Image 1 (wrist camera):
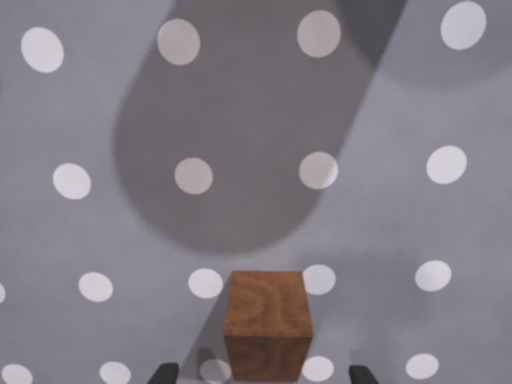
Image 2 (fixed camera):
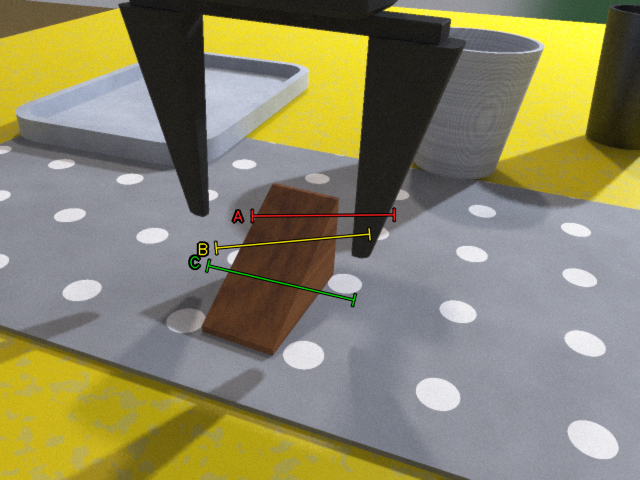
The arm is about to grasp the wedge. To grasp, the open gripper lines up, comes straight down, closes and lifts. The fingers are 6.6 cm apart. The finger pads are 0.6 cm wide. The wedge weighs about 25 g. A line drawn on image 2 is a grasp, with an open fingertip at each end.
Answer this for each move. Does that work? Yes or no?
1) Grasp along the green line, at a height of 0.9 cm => Yes
